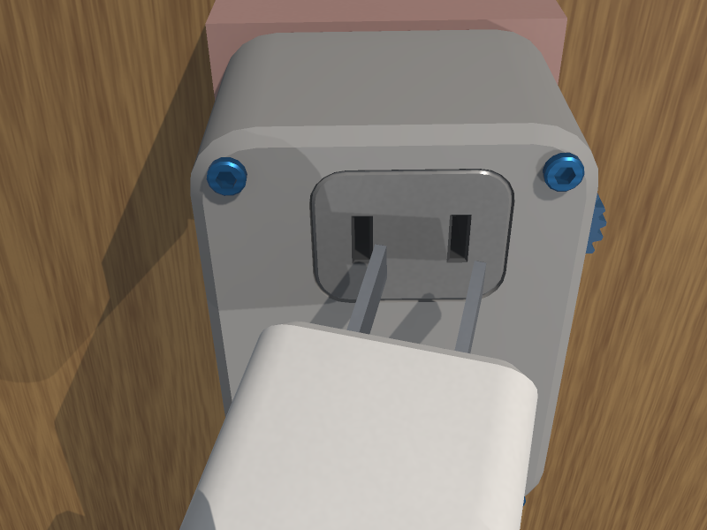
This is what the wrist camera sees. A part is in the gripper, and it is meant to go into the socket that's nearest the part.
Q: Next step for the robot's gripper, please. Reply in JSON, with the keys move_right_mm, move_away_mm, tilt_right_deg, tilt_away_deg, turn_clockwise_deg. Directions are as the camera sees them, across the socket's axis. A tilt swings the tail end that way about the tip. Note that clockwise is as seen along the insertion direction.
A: {"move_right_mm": -2.1, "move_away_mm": -2.0, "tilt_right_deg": 17, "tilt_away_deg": -12, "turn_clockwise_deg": 0}
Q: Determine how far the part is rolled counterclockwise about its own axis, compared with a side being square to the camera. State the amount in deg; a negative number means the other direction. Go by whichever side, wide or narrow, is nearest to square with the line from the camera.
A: 8
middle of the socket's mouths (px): (410, 239)
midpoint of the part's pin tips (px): (429, 267)
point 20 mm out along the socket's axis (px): (421, 341)
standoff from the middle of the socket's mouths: 3.9 mm
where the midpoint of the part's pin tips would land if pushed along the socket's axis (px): (427, 250)
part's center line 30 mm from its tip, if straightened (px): (453, 447)
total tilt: 20°
